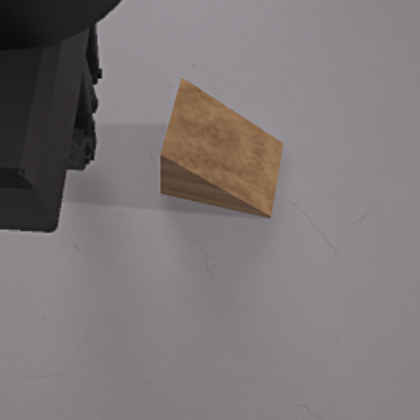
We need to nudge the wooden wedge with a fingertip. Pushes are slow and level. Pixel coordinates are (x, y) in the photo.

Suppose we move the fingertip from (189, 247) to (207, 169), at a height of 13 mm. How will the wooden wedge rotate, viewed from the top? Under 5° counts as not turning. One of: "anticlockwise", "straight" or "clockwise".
straight
